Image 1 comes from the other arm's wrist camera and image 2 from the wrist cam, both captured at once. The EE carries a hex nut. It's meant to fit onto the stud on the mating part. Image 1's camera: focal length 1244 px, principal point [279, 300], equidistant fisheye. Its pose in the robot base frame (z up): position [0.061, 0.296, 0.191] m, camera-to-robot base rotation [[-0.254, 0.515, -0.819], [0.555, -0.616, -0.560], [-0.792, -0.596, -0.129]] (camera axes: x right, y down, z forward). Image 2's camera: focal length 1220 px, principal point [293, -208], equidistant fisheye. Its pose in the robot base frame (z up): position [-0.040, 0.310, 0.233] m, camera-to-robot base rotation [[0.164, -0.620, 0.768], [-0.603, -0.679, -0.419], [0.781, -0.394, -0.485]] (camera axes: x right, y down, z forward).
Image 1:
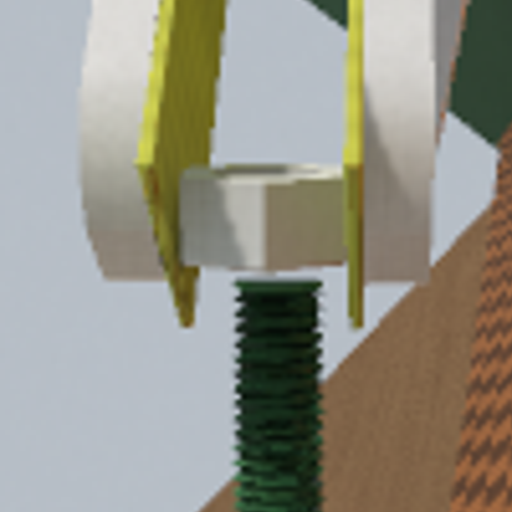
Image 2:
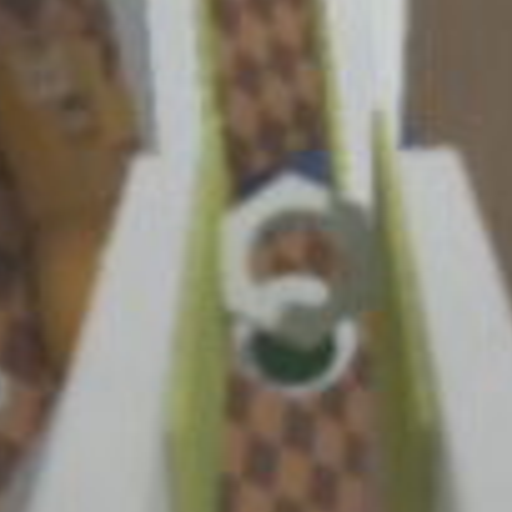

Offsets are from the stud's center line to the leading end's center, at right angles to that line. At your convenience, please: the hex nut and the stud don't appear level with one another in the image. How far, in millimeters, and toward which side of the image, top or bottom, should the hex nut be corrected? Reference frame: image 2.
Toward the bottom, 5.3 mm
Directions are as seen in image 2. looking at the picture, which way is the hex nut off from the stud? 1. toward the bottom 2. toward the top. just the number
2
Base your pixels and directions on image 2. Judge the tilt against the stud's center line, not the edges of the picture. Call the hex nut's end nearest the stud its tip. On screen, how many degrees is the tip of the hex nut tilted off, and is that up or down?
7.7°, down
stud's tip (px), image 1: [278, 280]
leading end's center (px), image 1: [265, 257]
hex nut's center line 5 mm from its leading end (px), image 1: [265, 173]
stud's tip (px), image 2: [295, 345]
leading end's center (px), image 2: [297, 269]
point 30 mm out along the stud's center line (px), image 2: [299, 371]
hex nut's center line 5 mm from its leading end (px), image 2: [297, 257]
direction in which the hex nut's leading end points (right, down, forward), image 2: [0.01, 0.52, 0.85]
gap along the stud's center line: 1.7 mm
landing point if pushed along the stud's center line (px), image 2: [297, 270]
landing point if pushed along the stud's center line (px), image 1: [265, 285]
